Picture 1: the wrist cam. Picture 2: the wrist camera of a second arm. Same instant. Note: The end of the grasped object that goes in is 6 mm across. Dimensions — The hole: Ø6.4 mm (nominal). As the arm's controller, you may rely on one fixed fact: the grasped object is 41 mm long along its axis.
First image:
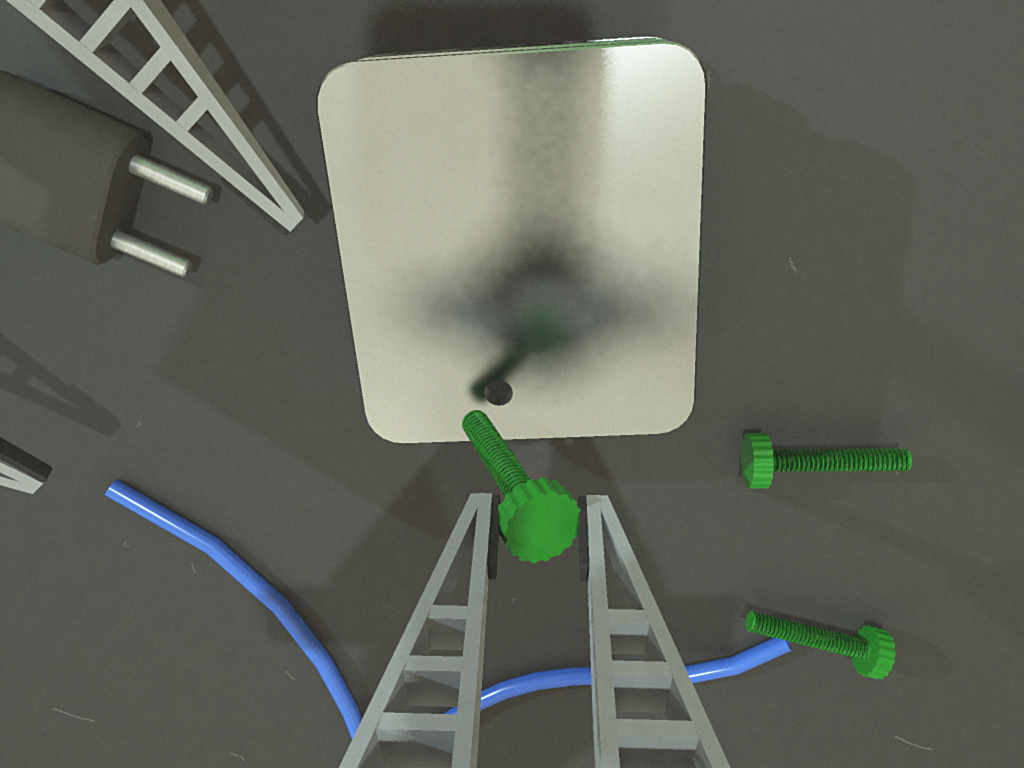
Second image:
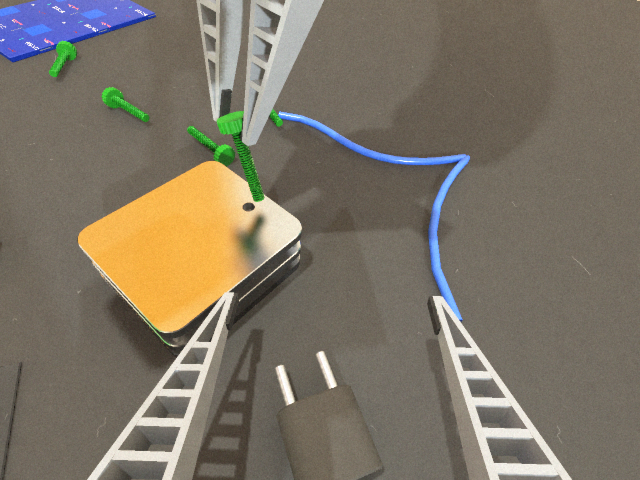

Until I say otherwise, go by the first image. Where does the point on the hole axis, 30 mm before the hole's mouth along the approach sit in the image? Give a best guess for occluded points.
[490, 462]
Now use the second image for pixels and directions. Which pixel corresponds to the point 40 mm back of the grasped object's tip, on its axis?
[233, 119]
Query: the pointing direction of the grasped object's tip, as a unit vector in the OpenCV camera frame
[0.18, 0.78, 0.59]
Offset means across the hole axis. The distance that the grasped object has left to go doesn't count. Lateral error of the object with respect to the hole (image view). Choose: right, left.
Right
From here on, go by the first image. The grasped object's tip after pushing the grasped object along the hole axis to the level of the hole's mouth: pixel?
[477, 406]
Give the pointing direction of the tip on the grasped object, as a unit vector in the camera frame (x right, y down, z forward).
[-0.33, -0.41, 0.85]
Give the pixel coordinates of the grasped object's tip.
[474, 421]
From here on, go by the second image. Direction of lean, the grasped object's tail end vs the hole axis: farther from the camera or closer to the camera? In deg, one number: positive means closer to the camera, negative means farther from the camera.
-18
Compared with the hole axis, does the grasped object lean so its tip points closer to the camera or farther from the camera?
Closer
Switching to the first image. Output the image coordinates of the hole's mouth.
[498, 393]
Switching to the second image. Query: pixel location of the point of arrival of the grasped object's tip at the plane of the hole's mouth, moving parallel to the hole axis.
[259, 209]
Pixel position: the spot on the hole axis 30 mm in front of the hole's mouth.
[243, 160]
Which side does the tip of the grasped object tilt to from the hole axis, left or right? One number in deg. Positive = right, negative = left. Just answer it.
+12
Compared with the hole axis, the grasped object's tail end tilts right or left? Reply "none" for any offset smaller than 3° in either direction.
Left
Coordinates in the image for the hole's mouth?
[248, 206]
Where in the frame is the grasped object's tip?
[259, 199]
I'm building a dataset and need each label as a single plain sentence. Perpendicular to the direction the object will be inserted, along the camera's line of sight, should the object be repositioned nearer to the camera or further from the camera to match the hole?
It should be repositioned further from the camera.
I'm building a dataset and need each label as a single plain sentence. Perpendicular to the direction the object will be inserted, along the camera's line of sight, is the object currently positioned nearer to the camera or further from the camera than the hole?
It is positioned nearer to the camera.
